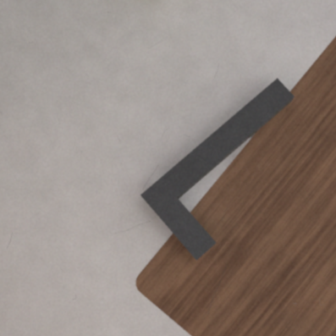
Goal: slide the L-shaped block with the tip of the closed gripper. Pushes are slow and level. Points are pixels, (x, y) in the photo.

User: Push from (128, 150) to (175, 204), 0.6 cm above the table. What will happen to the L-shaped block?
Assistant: It slides, and turns counterclockwise by about 20° (seen from above).
